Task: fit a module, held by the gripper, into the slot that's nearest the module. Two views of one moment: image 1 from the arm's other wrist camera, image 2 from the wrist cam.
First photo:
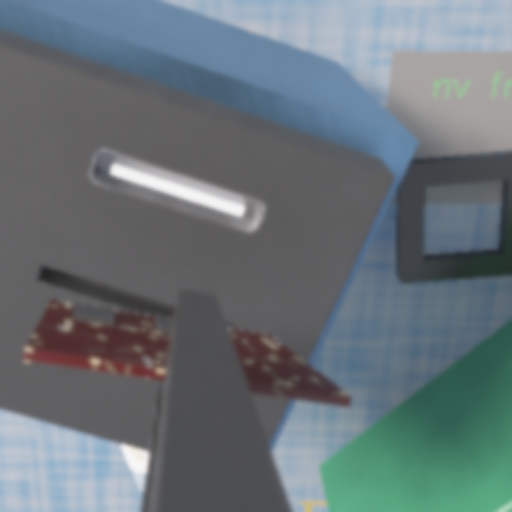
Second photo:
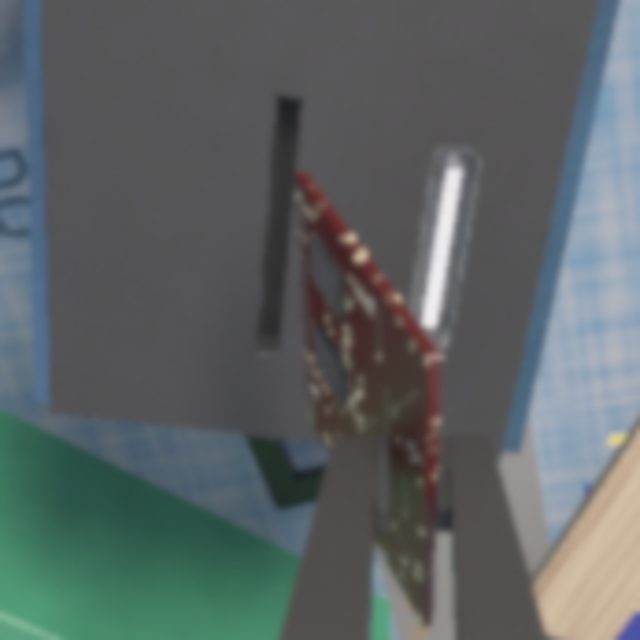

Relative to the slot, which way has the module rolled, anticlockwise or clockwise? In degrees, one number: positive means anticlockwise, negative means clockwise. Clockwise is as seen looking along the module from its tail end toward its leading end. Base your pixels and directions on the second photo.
8
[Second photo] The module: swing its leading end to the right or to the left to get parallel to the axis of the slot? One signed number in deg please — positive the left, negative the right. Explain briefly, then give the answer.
Leading end at [306, 299]
50 mm back along its center line: [430, 502]
If it were straight, that would be at [276, 494]
The difference has a component of 154.6 px to the right
At about 8.62 px/mm, that's 154.6 / 8.62 = 17.9 mm
Its tail end leans asin(17.9 / 50) = 21° that way, so its leading end points to the left
So: -21
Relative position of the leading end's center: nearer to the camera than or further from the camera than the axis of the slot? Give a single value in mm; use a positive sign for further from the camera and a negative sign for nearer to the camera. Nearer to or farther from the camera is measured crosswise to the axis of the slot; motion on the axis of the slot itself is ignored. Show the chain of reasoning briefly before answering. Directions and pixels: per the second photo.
The second photo: leading end at [306, 299], slot at [277, 232]
The first photo: leading end at [159, 319], slot at [138, 304]
Let g be the gap along the axis, d the offset away from the second photo's camera, and s the offset to the right in the second photo
s ≈ 6.1 mm
In the second photo it looks 8.7 mm out along the axis: 0.4 g + 0.92 d - 0.04 s = 8.7
In the first photo it looks 4.4 mm across the axis (right is positive): 0.98 d + 0.22 s = 4.4
Solving: g = 15.2 mm, d = 3.1 mm
So: 3.1
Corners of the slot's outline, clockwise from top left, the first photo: [41, 265], [239, 327], [233, 341], [36, 280]
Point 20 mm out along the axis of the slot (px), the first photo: [129, 352]
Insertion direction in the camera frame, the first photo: [0.04, -0.40, 0.92]
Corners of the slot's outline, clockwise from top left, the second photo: [276, 95], [301, 99], [278, 353], [255, 351]
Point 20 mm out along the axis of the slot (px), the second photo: [265, 287]
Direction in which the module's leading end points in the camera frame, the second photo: [-0.37, -0.55, 0.75]
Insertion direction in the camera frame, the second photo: [-0.02, -0.53, 0.85]
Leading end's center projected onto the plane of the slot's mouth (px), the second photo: [312, 258]
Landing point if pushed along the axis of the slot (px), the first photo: [163, 285]
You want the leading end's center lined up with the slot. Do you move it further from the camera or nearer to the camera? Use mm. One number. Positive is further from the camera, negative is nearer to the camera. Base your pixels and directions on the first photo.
5.2
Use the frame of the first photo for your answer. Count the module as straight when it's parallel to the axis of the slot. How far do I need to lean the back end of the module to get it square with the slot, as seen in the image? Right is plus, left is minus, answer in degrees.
-5°
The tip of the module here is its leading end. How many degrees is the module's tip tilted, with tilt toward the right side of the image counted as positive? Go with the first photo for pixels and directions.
-5°
